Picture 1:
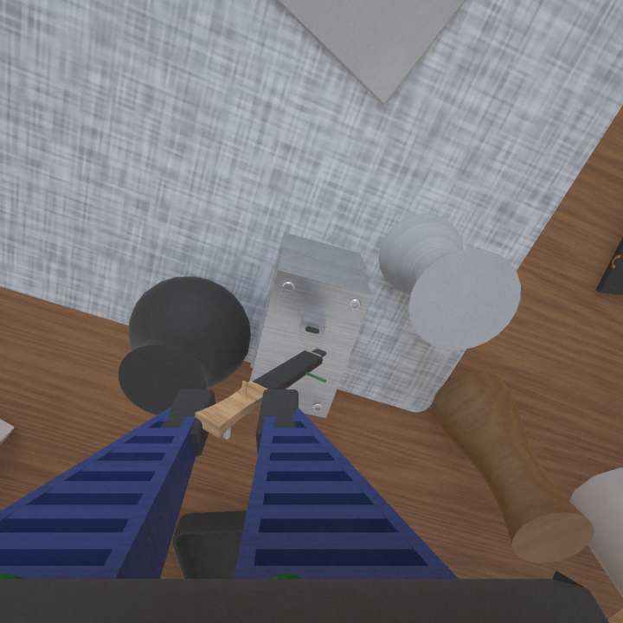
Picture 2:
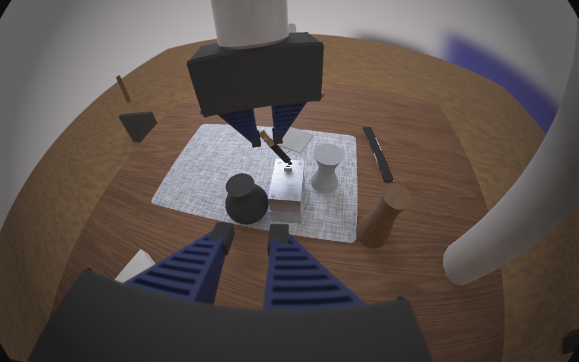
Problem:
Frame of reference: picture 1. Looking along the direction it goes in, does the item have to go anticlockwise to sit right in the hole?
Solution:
No
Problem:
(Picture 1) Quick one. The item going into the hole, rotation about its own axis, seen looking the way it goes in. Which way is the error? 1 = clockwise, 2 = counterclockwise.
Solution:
2
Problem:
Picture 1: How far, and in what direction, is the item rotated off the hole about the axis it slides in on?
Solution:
9.6 degrees counterclockwise
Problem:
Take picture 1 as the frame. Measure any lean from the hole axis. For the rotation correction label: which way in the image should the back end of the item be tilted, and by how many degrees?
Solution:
Right, 31.1°
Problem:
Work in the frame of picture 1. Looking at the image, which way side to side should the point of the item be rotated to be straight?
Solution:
Left
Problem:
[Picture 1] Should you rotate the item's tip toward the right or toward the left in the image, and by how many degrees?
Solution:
Toward the left, 31.1°
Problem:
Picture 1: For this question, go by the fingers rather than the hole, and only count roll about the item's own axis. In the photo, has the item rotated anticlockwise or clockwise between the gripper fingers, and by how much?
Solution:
It has rotated 8.7° clockwise between the fingers.
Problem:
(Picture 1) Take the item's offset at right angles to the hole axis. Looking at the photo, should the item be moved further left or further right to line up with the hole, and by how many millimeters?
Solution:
Further left, 3.0 mm
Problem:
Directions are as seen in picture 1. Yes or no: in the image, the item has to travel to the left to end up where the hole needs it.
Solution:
Yes
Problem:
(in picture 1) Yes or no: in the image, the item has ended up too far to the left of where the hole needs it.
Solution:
No
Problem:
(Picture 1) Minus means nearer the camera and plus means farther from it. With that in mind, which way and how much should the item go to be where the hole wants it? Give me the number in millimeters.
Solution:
-4.9 mm
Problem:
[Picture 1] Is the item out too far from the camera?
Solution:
Yes
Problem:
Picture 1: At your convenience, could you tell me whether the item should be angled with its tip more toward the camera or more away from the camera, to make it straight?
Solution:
Toward
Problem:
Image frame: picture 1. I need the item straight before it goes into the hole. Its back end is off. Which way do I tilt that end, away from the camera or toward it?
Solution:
Away from the camera.
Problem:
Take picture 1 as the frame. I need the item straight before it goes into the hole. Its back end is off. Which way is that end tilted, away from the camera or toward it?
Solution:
Toward the camera.
